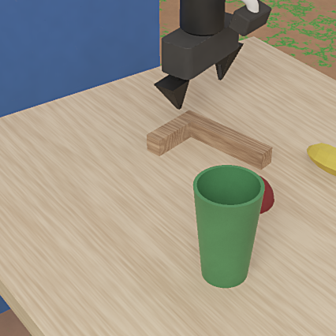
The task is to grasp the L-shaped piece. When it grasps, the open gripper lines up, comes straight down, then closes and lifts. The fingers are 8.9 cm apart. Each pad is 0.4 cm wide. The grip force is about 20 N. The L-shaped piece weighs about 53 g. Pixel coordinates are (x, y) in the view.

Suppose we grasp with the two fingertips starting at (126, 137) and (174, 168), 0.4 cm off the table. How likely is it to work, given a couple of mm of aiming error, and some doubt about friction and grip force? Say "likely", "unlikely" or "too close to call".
too close to call
